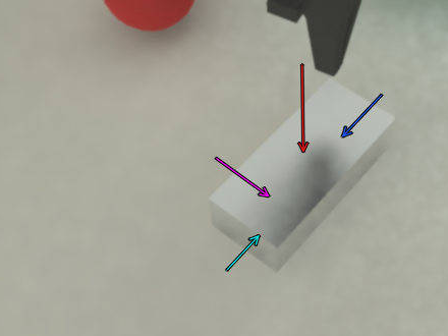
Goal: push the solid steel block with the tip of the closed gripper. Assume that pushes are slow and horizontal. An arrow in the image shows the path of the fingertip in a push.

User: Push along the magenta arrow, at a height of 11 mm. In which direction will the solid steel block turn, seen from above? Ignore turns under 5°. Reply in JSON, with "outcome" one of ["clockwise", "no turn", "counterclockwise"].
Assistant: {"outcome": "counterclockwise"}
